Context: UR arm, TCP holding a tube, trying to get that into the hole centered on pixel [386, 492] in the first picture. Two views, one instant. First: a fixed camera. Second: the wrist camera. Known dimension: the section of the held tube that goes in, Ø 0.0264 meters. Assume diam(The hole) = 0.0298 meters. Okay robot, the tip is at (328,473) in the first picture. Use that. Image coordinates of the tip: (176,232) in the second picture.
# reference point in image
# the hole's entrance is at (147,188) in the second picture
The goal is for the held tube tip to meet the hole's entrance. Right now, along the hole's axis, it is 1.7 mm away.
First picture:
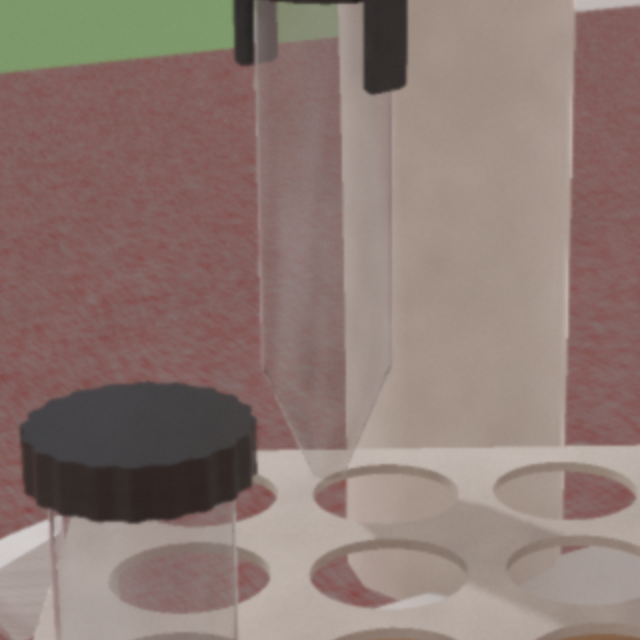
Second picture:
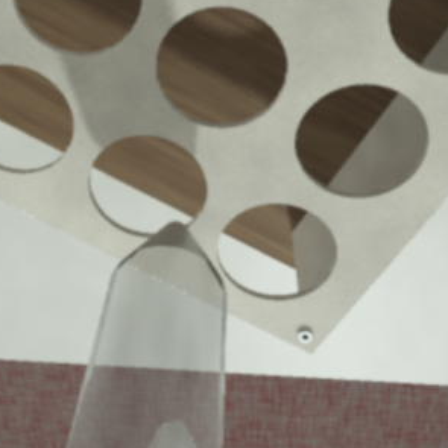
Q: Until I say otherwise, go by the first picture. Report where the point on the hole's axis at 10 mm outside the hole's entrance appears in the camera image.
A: (386,447)
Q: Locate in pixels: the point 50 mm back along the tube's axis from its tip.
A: (325,240)
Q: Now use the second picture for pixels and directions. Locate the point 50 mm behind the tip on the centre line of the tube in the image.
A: (154,387)
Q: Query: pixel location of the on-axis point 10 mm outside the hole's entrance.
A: (142,210)
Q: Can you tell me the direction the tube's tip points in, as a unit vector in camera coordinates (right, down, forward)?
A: [0.14, -0.42, 0.90]
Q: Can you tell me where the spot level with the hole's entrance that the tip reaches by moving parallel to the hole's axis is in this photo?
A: (176,228)
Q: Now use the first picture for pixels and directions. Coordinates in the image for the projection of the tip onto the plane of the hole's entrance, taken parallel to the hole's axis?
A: (328,480)
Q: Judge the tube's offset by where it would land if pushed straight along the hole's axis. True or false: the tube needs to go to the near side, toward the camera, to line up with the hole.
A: True
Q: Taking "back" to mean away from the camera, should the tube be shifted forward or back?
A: forward
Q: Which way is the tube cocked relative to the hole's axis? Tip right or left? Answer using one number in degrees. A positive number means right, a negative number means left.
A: 0
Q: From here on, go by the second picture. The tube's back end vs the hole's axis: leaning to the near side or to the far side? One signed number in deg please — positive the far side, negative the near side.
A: 0
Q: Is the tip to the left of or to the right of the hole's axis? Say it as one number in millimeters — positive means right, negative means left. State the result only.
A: 9.0
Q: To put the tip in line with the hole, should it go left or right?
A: Left
